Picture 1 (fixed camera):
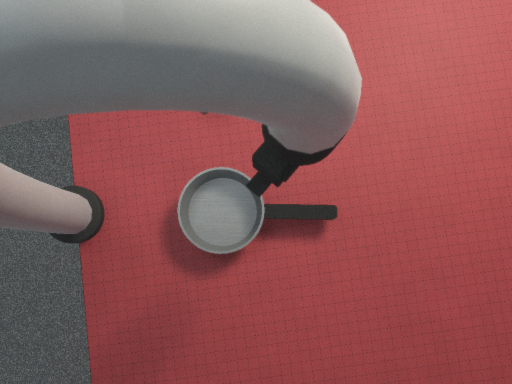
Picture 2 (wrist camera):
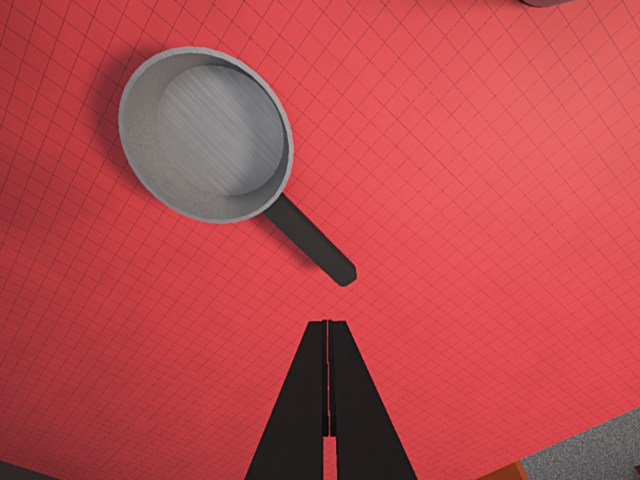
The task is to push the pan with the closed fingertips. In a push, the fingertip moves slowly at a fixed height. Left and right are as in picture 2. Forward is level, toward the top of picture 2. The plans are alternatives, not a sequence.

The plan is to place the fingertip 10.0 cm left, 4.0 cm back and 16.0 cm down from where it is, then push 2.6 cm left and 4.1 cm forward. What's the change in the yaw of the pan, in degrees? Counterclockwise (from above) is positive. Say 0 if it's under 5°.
-26

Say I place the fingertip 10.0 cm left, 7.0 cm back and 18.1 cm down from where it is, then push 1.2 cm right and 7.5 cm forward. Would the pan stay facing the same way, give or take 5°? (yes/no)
yes

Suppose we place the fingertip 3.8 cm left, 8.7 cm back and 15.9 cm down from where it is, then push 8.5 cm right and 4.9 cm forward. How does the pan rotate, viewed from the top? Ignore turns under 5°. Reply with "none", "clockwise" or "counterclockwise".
counterclockwise

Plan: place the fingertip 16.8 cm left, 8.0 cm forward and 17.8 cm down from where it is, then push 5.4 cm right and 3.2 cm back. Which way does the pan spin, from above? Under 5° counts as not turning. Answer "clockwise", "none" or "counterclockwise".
none
